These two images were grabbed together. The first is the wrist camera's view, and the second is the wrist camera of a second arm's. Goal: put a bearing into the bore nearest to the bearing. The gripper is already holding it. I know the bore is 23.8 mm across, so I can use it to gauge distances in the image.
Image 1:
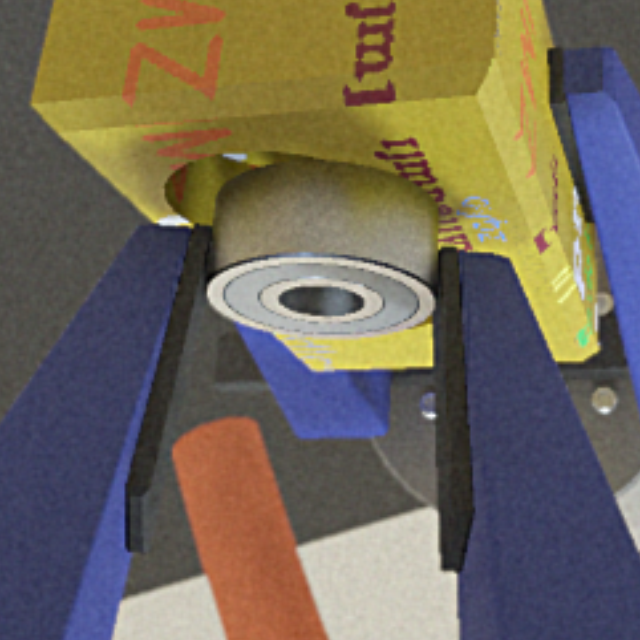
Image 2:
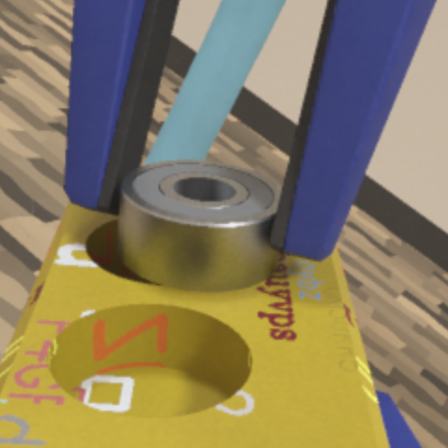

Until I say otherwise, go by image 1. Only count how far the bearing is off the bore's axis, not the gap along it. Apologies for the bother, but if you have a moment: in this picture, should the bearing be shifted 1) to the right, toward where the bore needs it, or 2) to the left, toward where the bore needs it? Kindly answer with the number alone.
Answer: 2
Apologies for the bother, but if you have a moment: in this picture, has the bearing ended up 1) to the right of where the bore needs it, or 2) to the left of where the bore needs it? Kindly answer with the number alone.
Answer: 1
